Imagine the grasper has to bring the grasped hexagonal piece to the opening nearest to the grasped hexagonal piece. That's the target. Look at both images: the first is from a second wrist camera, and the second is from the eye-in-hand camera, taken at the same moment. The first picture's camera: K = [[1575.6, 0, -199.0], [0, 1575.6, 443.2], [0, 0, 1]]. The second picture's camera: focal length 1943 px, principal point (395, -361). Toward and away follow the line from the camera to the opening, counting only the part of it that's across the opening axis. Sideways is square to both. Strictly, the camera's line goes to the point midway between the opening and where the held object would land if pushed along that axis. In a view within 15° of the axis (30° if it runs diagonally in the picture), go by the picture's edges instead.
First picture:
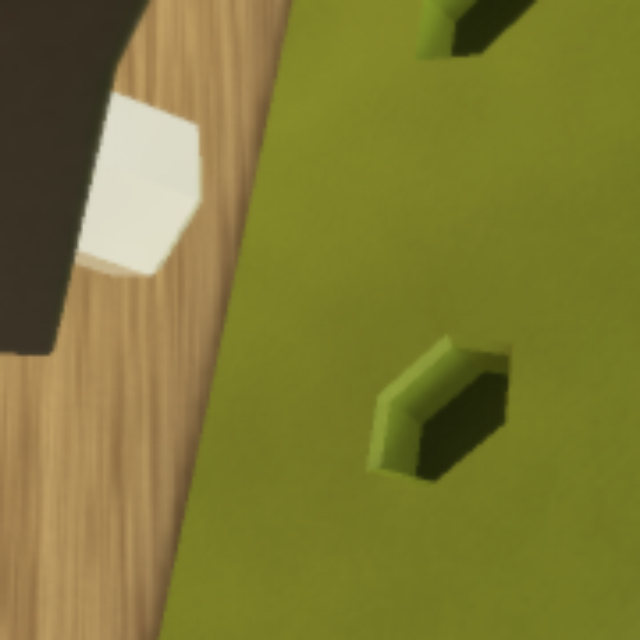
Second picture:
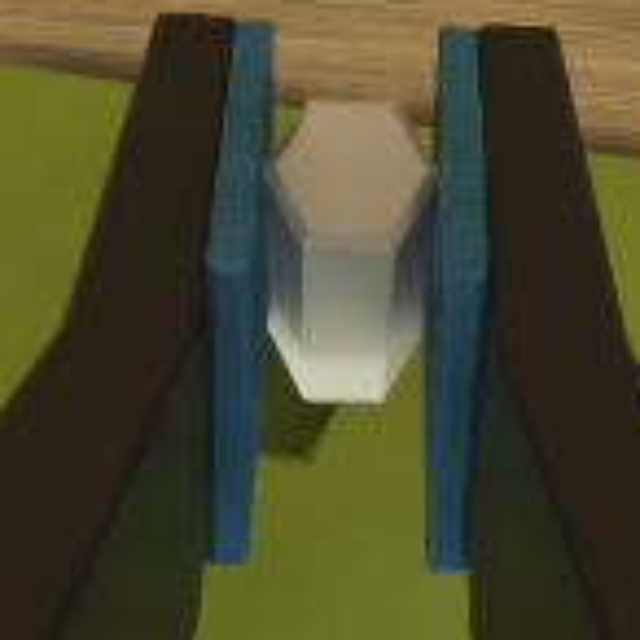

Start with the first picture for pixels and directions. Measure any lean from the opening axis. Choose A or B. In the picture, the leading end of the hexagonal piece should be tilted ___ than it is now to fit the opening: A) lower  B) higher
A
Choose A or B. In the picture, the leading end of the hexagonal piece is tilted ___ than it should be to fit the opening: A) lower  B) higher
B
